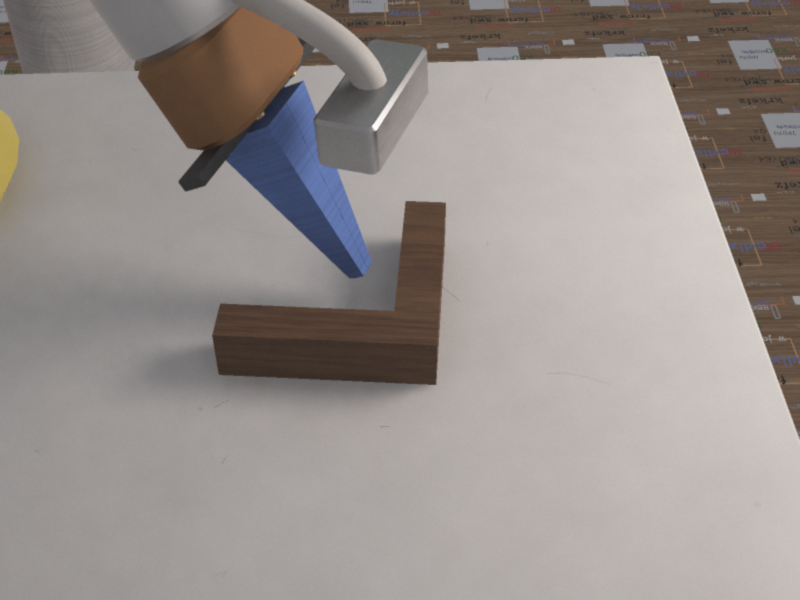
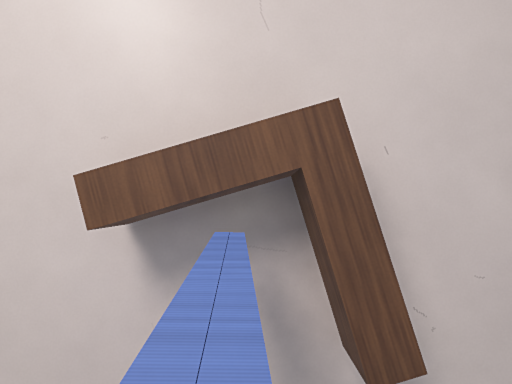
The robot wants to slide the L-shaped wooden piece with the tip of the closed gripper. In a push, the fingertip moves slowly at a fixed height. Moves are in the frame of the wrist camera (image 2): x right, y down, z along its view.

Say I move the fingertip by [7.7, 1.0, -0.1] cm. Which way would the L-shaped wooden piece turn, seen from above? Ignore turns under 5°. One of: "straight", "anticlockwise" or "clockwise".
anticlockwise

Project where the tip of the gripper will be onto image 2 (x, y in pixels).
[430, 266]

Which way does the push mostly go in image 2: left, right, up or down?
right

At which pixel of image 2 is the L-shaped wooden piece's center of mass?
[276, 208]

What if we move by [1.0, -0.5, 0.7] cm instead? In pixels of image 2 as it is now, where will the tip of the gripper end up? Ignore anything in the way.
[255, 223]

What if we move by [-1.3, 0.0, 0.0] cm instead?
[197, 239]
